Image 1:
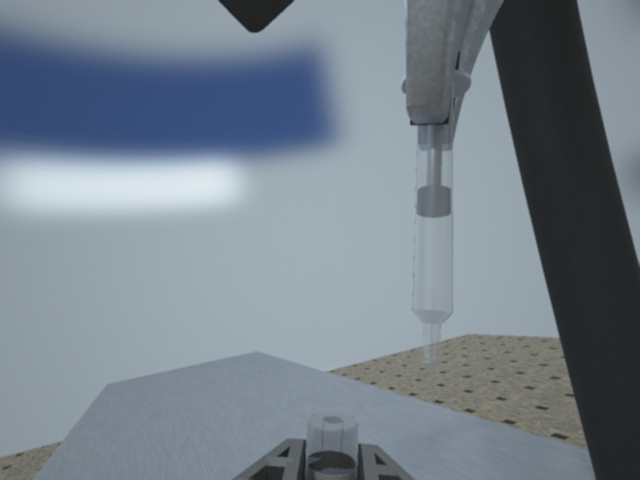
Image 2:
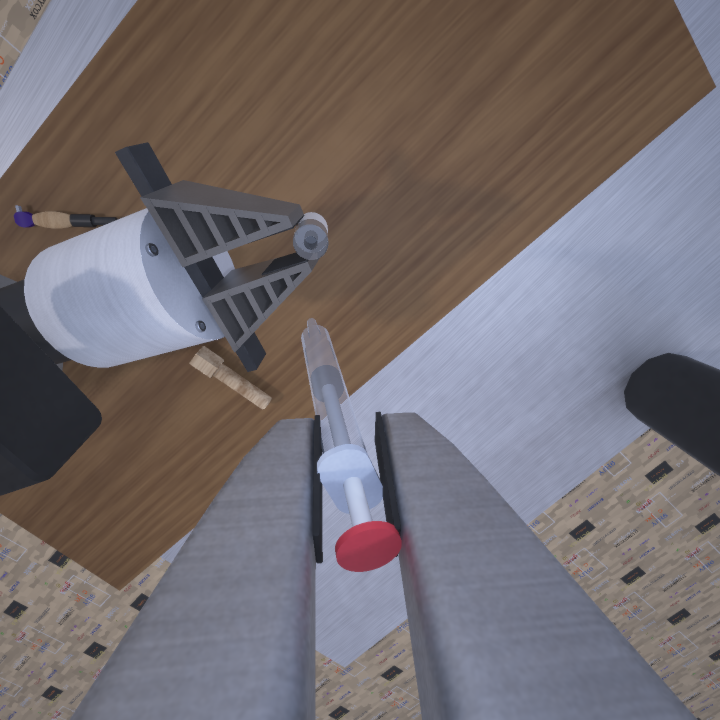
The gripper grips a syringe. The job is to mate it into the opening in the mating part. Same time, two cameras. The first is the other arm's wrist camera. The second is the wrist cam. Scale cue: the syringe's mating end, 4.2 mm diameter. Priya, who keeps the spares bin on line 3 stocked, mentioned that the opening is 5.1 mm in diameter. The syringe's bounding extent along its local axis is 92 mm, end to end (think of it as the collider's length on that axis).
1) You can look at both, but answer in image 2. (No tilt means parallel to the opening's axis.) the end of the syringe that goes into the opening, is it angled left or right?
left

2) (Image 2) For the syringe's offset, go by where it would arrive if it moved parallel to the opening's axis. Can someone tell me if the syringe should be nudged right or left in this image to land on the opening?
It should be nudged left.

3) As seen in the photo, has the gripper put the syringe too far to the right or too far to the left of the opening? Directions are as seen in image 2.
It has put it too far to the right.

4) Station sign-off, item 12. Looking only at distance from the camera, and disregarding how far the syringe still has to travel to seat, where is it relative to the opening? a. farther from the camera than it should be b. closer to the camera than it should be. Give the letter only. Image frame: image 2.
a
